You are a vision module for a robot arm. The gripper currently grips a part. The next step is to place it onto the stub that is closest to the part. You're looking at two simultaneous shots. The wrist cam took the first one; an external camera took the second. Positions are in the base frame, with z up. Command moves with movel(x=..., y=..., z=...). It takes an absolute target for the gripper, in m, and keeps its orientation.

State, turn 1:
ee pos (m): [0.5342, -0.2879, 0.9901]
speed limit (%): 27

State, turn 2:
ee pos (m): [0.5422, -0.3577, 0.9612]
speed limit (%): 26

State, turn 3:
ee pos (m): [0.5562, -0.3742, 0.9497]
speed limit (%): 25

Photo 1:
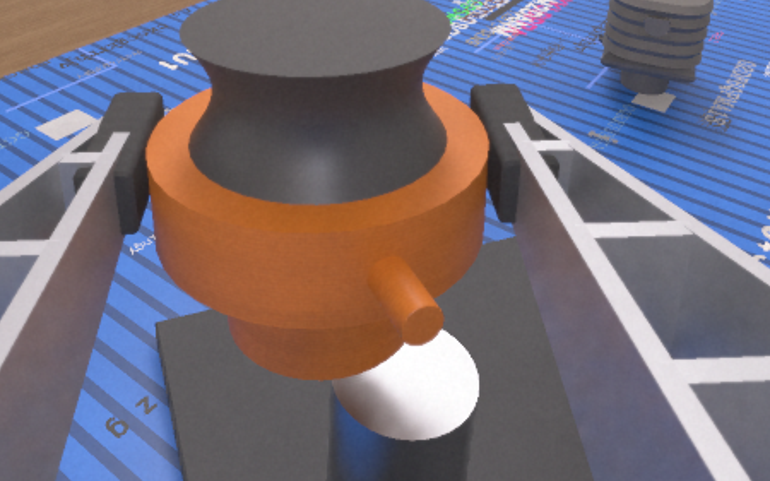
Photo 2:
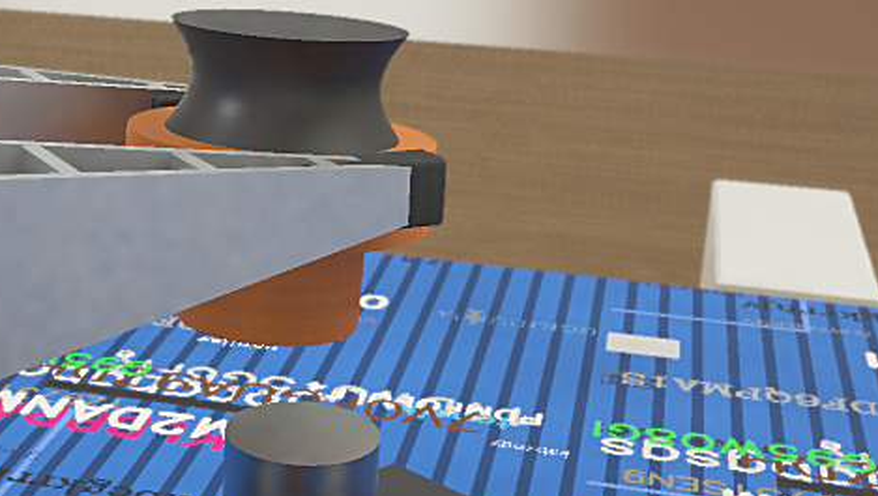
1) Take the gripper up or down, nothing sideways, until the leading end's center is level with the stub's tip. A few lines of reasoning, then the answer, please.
Now at [0.5562, -0.3742, 0.9497]
Move by [0.0000, 0.0000, -0.0141]
x: 0.5562 + 0.0000 = 0.5562
y: -0.3742 + 0.0000 = -0.3742
z: 0.9497 - 0.0141 = 0.9356
So: movel(x=0.5562, y=-0.3742, z=0.9356)

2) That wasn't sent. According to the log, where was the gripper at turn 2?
[0.5422, -0.3577, 0.9612]

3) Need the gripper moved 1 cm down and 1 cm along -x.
movel(x=0.5462, y=-0.3742, z=0.9397)
